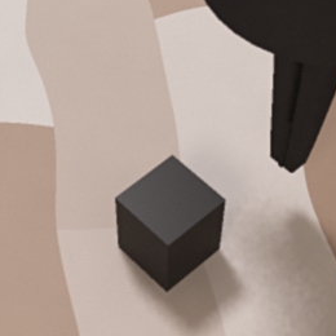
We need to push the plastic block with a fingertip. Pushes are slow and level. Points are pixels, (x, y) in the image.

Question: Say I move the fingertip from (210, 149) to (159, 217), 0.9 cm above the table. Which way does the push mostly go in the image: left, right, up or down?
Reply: down

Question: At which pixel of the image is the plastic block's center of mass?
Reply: (169, 224)

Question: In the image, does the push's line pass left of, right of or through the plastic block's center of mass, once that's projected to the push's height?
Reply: Left of it

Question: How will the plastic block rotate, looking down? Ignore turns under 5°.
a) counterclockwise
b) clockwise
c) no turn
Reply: a
